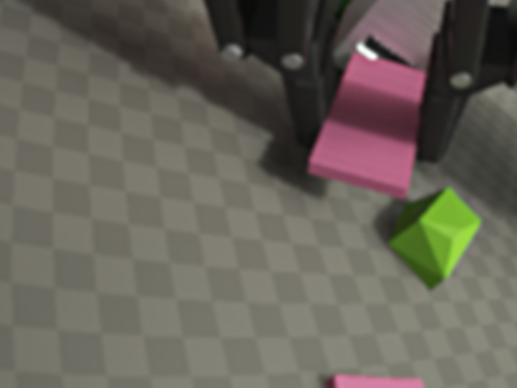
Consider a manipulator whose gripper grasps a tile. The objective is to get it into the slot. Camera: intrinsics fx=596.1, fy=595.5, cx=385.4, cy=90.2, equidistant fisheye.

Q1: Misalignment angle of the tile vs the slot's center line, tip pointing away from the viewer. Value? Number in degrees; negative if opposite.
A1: 2
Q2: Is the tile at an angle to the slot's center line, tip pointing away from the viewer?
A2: yes
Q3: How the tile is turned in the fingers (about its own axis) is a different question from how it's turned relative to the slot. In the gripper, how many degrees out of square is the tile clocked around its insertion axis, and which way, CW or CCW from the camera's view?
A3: 8° CW
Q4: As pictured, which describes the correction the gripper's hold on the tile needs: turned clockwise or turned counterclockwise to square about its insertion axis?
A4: It needs to be turned counterclockwise.
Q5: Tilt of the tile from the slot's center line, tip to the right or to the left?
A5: right
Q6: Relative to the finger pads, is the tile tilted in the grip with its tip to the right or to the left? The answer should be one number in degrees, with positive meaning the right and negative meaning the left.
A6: 4
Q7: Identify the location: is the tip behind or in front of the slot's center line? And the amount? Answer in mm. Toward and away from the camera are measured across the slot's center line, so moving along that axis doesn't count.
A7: behind, 1 mm
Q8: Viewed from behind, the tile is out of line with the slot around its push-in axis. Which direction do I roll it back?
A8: Clockwise
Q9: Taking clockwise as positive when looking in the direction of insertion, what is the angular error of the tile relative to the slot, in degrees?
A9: -24°
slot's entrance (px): (395, 63)
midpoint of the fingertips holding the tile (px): (373, 125)
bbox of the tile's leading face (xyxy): [352, 52, 426, 81]
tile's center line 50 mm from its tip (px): (367, 143)
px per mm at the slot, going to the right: 2.8
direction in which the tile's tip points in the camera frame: [0.12, -0.47, 0.87]
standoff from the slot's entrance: 2 mm
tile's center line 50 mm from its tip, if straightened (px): (377, 150)
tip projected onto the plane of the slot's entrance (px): (389, 64)
